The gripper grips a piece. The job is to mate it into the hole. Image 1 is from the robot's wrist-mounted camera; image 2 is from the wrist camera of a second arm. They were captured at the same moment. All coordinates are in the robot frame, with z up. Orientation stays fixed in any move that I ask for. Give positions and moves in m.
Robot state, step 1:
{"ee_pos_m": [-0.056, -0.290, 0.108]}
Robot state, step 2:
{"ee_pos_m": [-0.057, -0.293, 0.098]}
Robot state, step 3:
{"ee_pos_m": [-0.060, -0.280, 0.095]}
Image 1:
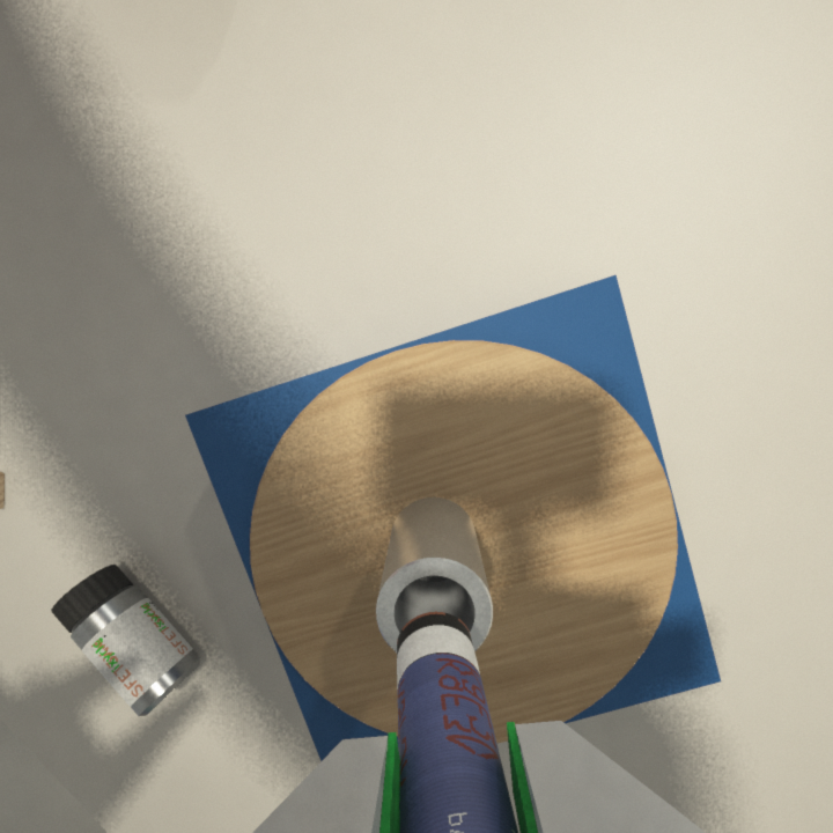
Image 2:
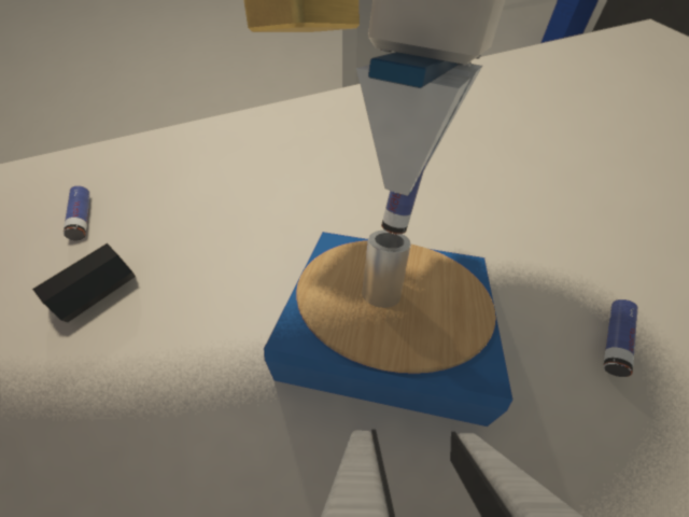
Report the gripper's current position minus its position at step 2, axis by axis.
[-0.003, 0.013, -0.003]

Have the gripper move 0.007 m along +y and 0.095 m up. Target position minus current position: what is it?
[0.000, 0.007, 0.095]
